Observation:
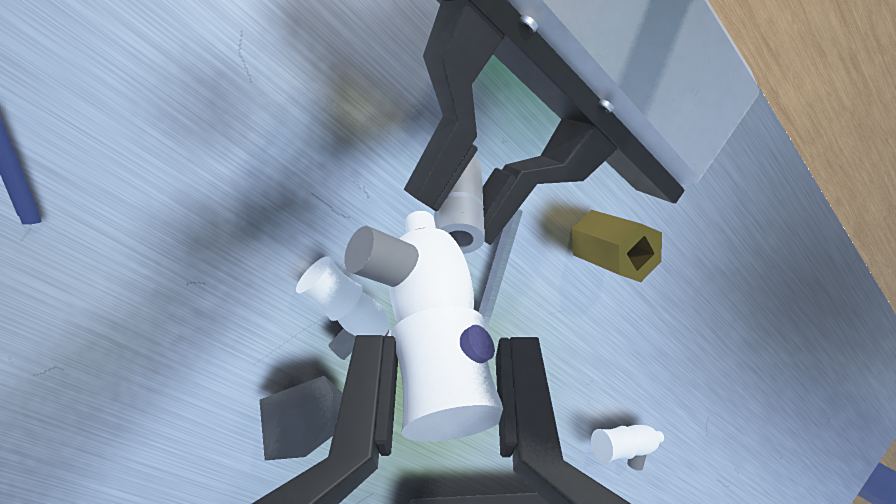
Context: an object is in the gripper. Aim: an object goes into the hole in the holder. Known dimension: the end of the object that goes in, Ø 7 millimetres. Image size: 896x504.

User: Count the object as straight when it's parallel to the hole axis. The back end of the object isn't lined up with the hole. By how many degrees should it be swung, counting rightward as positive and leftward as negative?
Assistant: -10°
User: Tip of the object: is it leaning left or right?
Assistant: Left.
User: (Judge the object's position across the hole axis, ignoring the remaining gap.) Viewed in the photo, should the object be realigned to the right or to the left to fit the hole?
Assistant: Right
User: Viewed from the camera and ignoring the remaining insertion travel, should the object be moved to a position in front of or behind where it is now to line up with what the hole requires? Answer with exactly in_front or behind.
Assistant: behind
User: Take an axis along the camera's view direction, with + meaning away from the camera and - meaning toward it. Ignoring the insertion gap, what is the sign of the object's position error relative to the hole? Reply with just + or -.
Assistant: -
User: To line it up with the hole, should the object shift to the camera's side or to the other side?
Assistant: the other side
